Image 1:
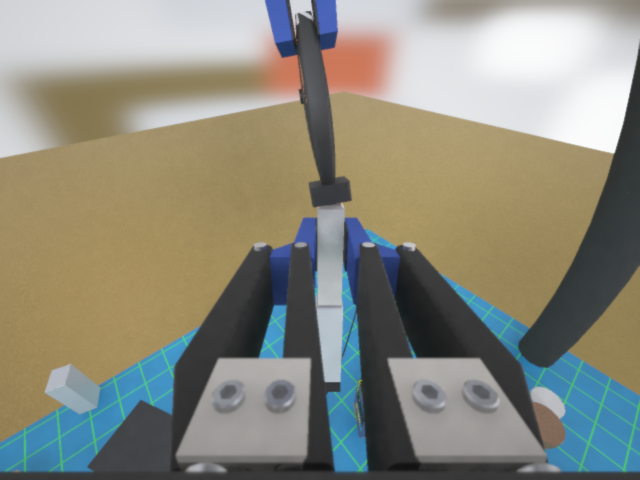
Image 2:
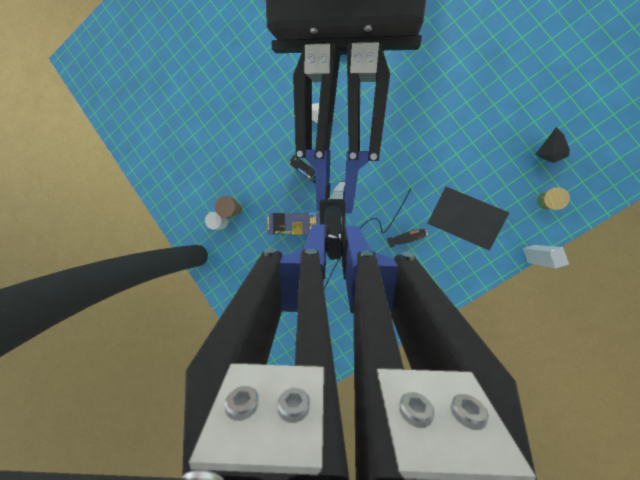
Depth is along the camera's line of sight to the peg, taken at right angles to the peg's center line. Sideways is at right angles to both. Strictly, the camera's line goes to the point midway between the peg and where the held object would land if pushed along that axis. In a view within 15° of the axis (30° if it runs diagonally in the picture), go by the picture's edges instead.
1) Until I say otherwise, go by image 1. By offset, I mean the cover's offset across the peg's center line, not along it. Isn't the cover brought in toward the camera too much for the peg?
Yes
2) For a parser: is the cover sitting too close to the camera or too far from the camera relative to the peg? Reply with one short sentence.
It is too close to the camera.
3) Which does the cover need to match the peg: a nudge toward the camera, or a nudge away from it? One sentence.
It needs a nudge away from the camera.
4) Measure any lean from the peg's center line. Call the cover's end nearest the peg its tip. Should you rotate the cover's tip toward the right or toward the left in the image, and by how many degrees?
Toward the left, 9°
